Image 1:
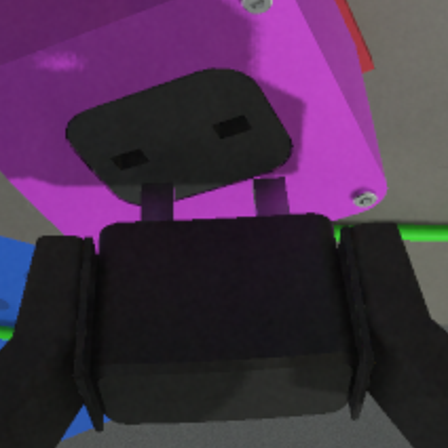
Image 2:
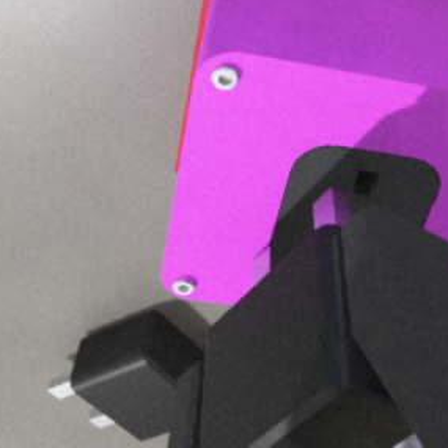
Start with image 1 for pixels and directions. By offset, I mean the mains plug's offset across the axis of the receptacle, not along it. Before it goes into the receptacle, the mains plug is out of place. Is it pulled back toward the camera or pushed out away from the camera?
Pushed out
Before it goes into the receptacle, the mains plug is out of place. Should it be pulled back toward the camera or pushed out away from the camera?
Pulled back
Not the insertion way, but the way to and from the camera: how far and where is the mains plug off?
9.6 mm too far from the camera
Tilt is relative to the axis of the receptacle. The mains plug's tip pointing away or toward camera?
away
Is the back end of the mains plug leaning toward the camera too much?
Yes
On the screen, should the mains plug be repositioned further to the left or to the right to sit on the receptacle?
It should be repositioned further to the left.
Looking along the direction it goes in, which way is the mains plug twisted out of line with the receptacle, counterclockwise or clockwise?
It's twisted 23° clockwise out of line.
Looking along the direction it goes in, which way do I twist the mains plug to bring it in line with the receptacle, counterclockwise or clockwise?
Twist it 23° counterclockwise.
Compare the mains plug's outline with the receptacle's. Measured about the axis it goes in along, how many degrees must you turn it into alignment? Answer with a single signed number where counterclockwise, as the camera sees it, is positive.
+23 degrees
